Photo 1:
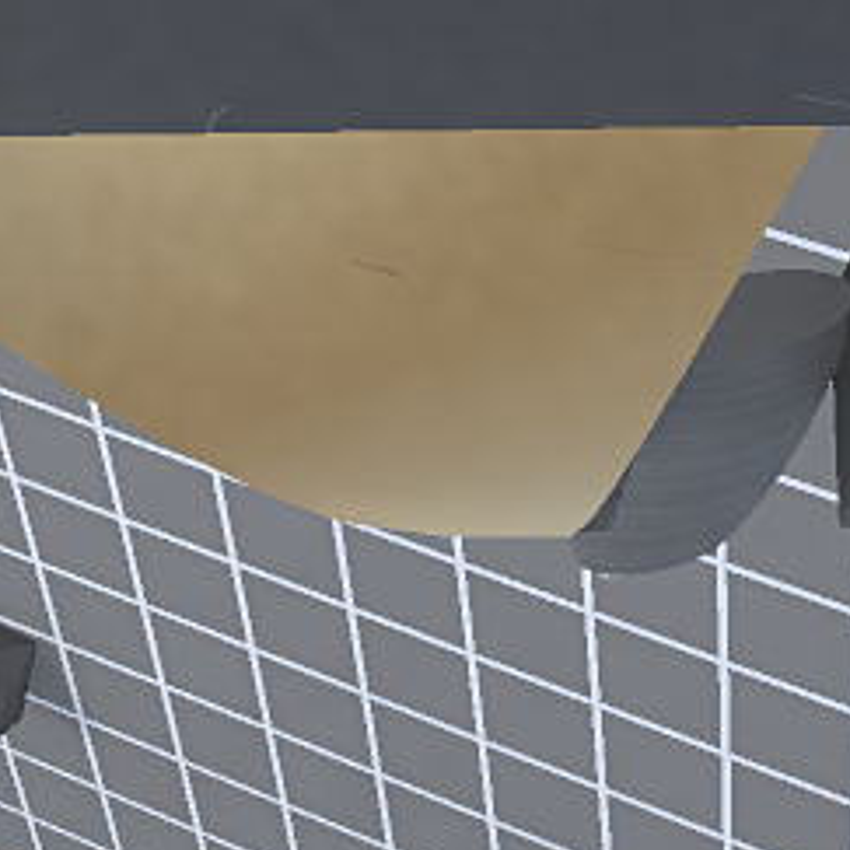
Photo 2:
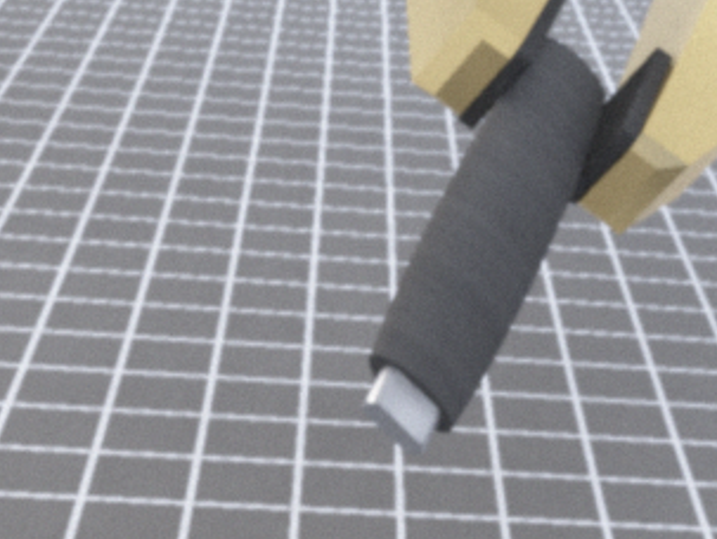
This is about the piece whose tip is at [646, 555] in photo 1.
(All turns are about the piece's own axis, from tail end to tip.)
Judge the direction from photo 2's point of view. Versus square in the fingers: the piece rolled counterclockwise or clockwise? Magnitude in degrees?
clockwise, 11 degrees
